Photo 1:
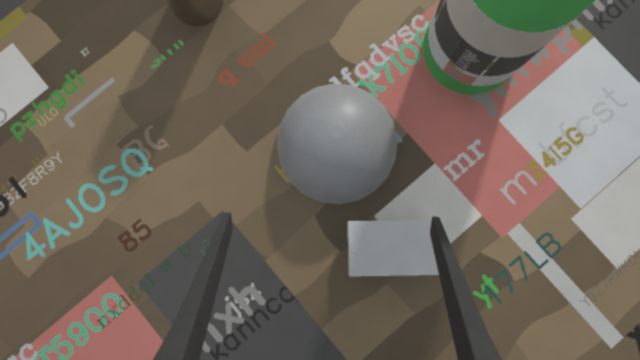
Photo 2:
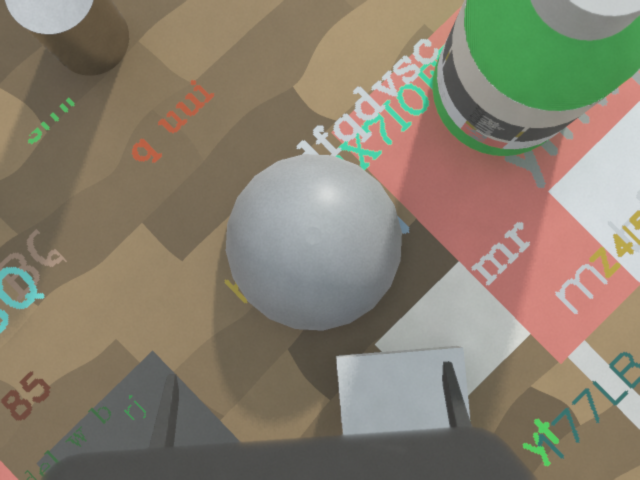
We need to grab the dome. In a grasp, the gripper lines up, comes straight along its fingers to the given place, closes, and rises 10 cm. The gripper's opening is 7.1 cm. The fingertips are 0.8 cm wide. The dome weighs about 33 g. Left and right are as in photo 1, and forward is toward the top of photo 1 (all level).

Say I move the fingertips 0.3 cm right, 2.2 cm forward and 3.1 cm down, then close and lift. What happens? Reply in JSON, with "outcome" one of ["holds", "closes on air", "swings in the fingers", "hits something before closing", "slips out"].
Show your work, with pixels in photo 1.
Open fingertips: (254, 171) and (422, 174)
Their height above the table: 3.5 cm
Way in: clear.
Between the pads: nothing. They close 0.9 cm short of it.
Answer: {"outcome": "closes on air"}
